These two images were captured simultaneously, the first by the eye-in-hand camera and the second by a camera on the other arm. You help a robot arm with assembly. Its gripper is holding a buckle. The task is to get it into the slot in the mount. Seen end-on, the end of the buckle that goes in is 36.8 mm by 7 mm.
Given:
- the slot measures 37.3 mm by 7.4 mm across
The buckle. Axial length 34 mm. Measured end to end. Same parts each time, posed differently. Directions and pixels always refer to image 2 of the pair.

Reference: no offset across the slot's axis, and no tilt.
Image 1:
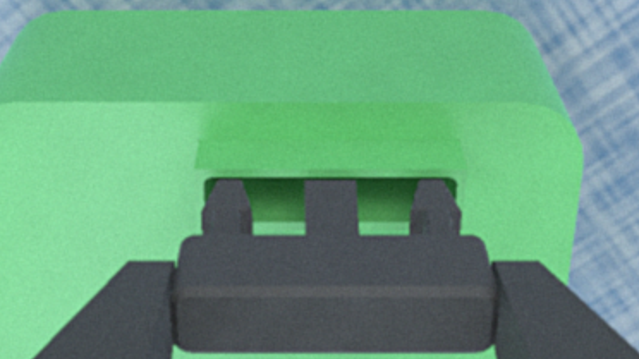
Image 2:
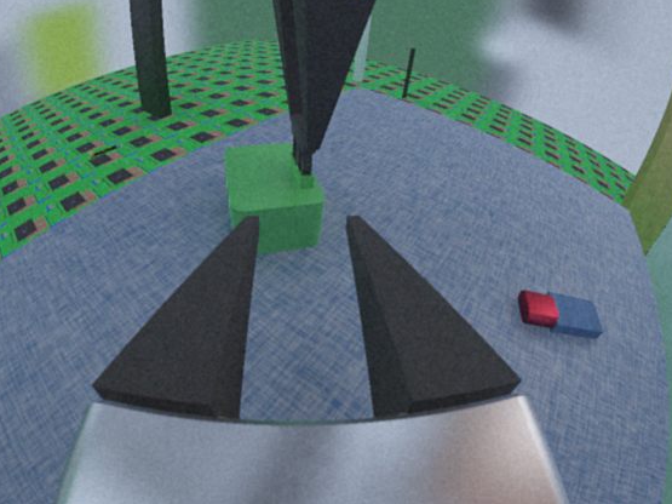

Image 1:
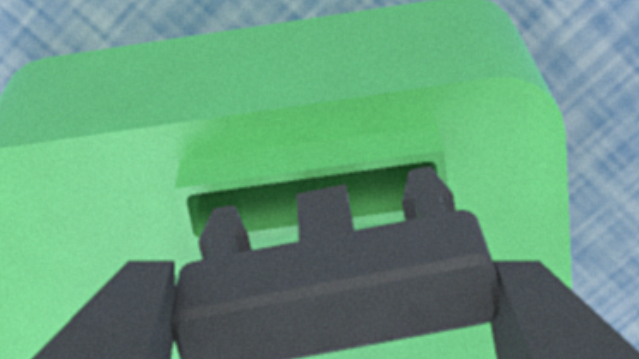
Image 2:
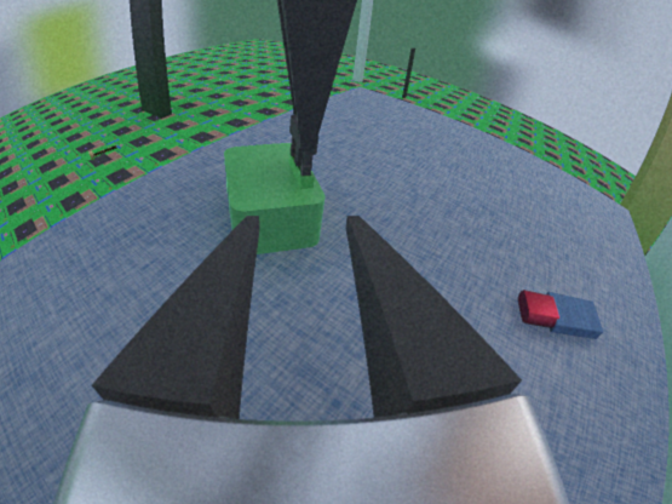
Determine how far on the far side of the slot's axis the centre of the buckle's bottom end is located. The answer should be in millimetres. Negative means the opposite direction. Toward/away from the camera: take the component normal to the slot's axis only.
-1.9
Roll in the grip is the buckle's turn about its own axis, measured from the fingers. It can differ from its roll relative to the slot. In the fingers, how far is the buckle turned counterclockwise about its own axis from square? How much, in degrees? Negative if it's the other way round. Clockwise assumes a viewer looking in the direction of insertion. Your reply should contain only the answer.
+11
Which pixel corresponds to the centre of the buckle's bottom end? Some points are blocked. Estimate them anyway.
[299, 164]
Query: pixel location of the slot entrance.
[301, 163]
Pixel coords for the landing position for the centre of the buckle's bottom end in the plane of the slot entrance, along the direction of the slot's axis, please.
[299, 164]
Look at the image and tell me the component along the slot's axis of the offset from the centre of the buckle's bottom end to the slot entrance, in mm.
0.5 mm

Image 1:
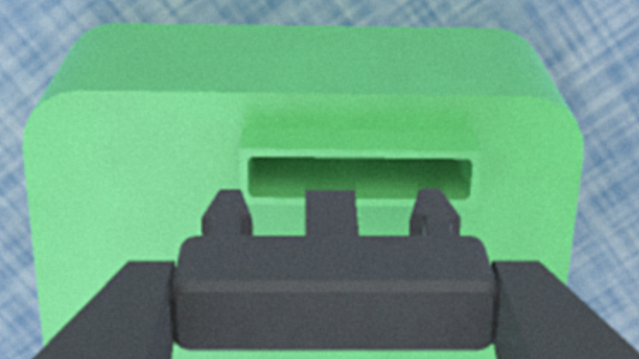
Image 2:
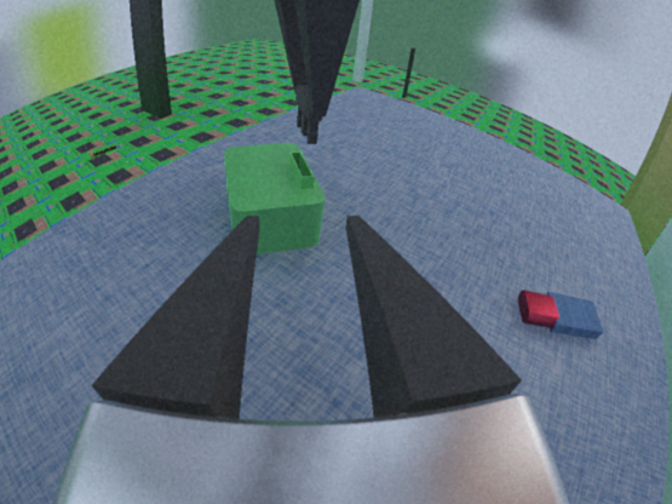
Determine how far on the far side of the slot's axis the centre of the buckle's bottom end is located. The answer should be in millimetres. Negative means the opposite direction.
+6.3
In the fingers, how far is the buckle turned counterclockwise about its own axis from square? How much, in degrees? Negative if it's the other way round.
0
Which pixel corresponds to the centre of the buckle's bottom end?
[306, 134]
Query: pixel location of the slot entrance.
[301, 163]
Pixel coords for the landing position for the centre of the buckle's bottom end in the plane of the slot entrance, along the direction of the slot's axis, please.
[304, 160]
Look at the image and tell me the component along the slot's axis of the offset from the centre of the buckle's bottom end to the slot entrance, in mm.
22.4 mm

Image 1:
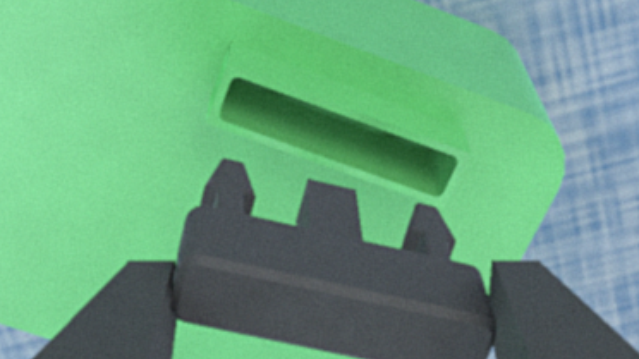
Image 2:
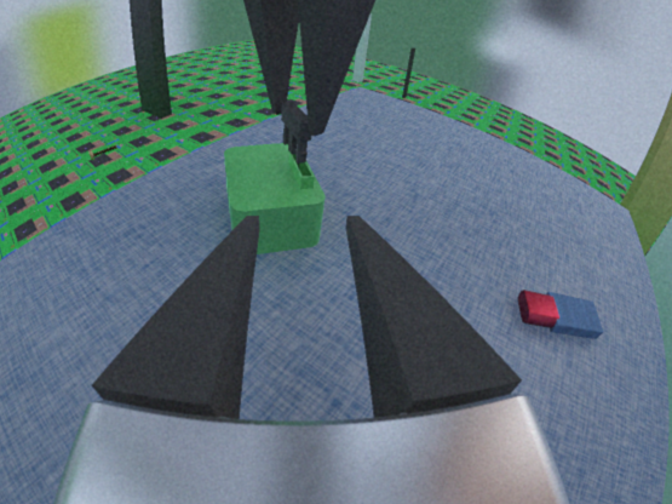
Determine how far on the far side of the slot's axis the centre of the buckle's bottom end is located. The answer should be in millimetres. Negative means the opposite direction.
-1.6
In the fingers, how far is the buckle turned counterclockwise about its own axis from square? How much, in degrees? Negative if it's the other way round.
-15
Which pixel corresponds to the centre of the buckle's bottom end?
[293, 152]
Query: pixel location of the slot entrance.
[301, 163]
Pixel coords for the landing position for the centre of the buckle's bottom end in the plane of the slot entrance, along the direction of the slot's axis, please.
[293, 164]
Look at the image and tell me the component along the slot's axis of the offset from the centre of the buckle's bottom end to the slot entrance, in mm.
10.6 mm

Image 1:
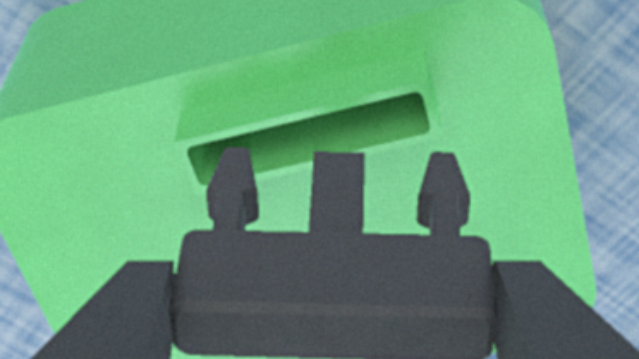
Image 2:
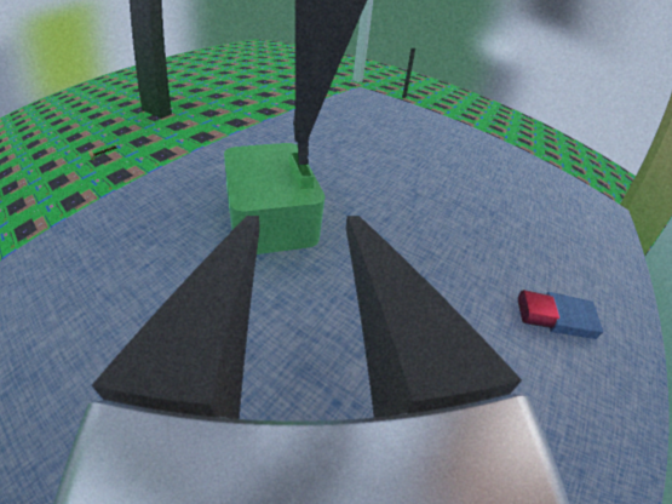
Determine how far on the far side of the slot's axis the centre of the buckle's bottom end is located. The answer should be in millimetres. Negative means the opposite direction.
-4.8
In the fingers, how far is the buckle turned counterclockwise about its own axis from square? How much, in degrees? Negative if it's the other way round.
+1
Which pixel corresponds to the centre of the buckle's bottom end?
[304, 154]
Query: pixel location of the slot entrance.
[301, 163]
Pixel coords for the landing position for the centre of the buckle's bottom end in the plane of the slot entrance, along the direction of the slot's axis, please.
[303, 167]
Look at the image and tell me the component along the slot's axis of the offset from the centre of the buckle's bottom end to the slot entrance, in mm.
11.0 mm
